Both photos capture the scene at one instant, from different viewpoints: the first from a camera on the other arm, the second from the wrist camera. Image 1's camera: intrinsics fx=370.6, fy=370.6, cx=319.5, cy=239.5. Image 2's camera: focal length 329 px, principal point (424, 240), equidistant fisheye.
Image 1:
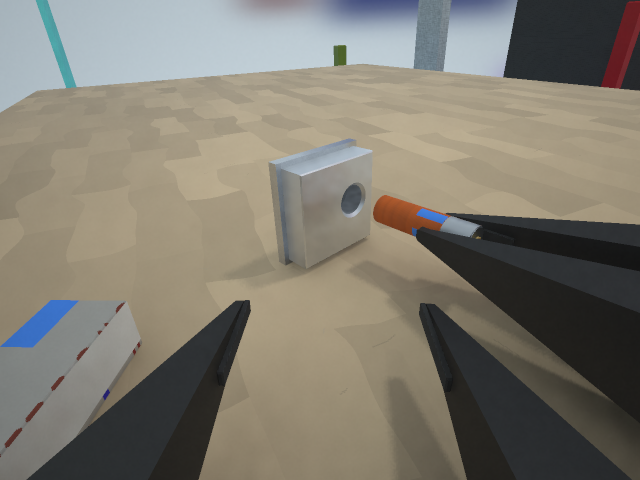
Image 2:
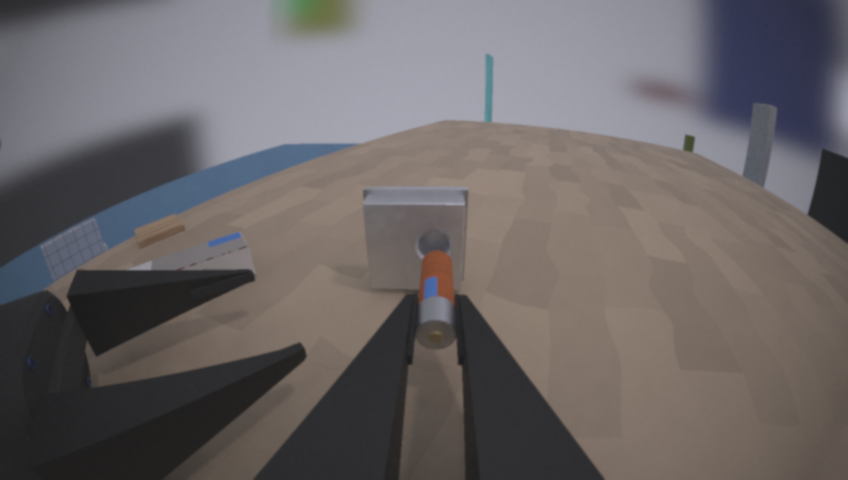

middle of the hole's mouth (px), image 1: (353, 200)
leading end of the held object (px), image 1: (381, 208)
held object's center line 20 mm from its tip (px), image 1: (415, 220)
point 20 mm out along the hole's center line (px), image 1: (383, 210)
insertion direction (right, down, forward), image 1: [-0.68, -0.34, 0.65]
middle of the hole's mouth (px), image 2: (433, 246)
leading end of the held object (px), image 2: (436, 263)
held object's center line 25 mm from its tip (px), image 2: (436, 294)
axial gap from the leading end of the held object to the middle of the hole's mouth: 17.6 mm
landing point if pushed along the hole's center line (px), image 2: (437, 246)
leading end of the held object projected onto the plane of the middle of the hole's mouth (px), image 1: (355, 199)
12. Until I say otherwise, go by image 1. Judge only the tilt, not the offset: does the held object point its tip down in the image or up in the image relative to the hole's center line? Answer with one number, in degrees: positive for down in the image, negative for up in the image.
0.0
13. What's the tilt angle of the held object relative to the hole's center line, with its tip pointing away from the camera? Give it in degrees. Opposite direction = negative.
0.0
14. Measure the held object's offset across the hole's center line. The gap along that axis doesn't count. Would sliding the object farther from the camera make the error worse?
Yes
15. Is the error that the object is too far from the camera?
Yes
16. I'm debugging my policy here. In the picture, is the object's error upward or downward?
Upward
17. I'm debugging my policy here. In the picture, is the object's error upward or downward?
Upward
